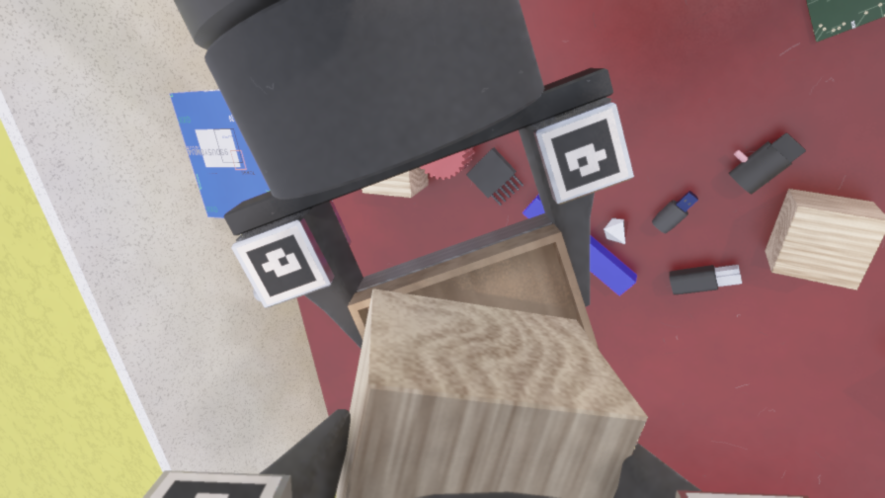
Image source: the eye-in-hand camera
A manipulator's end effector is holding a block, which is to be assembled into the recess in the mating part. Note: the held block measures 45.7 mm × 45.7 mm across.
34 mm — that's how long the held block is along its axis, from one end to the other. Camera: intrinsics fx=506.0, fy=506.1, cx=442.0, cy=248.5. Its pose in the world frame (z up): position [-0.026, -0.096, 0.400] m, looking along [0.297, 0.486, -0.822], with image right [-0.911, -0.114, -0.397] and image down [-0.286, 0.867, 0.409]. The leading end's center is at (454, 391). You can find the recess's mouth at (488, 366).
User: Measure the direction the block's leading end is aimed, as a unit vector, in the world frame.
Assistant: [0.47, 0.16, -0.87]
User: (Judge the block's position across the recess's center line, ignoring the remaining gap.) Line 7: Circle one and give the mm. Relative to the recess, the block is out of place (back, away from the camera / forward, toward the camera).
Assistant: Back, away from the camera, 1.9 mm
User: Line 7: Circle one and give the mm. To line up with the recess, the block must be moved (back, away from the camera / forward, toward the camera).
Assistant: Forward, toward the camera, 1.9 mm
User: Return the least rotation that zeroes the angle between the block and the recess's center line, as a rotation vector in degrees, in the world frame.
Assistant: [3, 8, 3]
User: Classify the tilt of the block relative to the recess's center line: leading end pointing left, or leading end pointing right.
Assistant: Left
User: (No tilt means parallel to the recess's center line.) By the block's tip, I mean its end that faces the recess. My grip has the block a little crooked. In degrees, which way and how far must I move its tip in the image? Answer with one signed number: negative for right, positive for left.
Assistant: -7°
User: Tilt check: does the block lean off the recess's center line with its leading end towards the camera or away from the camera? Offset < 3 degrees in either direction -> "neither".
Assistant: Towards
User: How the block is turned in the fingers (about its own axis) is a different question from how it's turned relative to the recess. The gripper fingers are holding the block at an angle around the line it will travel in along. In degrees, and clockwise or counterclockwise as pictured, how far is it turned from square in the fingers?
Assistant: 11 degrees, clockwise
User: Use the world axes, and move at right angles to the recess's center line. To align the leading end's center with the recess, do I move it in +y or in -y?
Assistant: -y
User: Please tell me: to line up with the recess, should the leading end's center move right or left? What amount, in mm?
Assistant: Right, 8.5 mm
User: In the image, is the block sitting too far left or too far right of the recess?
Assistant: Left
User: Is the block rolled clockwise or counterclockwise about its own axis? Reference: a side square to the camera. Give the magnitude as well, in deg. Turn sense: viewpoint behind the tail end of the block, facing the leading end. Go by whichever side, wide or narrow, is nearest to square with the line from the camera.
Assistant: Clockwise, 23 degrees
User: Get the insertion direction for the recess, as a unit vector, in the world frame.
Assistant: [0.34, 0.24, -0.91]
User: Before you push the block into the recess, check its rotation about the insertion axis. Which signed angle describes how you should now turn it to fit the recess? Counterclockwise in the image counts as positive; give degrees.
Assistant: +33°
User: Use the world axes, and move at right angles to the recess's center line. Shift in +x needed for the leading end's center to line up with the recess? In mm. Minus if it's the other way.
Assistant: -7.2
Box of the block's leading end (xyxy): [340, 287, 575, 477]
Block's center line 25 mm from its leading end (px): (471, 474)
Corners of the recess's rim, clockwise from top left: (357, 310), (555, 241), (614, 420), (430, 475)
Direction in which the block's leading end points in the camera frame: [-0.11, -0.35, 0.93]
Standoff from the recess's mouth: 7.3 mm
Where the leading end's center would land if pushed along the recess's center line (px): (454, 375)
